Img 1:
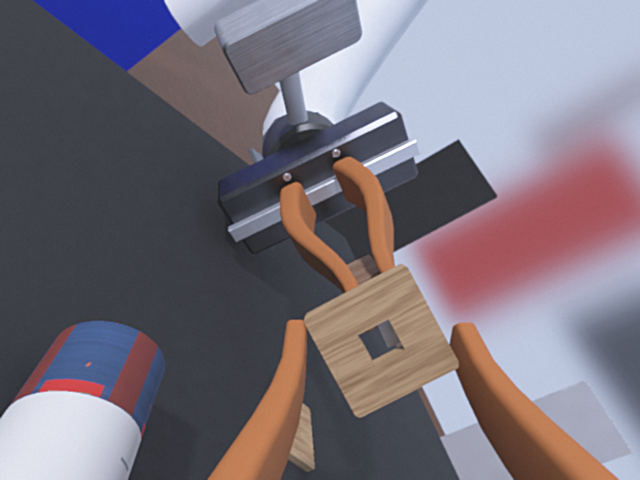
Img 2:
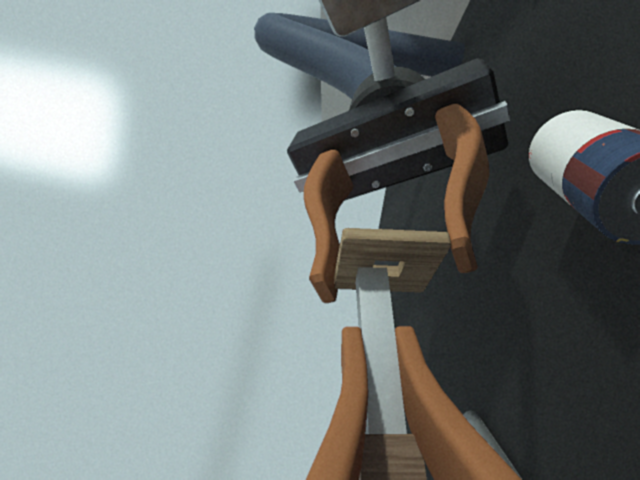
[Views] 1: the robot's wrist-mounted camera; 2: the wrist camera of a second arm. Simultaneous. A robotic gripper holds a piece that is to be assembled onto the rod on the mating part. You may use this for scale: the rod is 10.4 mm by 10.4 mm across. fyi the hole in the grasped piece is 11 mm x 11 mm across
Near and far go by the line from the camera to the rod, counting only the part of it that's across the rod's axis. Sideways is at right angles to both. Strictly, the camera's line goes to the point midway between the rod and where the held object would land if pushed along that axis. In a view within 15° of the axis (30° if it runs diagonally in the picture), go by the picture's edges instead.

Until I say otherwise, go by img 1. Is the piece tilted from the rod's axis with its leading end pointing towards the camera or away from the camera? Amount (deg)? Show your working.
If it were straight, the piece would be seen about 20° from end-on
It's seen about 18° from end-on
Its back end leans 20 - 18 = 2° towards the camera, so its leading end points away from the camera
So: Away, 2 degrees
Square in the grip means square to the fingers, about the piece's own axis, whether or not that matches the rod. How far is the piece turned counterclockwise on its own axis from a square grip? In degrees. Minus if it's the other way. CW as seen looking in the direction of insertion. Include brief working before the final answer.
Across its leading end, its midline runs from (329, 363) to (430, 311)
Square in the fingers, that would run from (323, 336) to (436, 339)
So it's rolled about 29° counterclockwise
So: 29
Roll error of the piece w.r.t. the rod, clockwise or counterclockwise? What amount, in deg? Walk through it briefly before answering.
Across its leading end, its midline runs from (329, 363) to (430, 311)
Matched to the rod, that would run from (328, 361) to (431, 314)
So it's rolled about 3° counterclockwise
So: Counterclockwise, 3 degrees
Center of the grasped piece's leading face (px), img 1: (379, 338)
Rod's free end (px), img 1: (395, 327)
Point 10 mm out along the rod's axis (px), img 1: (401, 337)
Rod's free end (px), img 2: (370, 275)
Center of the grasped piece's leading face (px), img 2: (387, 268)
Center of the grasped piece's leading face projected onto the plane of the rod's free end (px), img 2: (388, 275)
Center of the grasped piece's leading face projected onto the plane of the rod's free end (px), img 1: (378, 335)
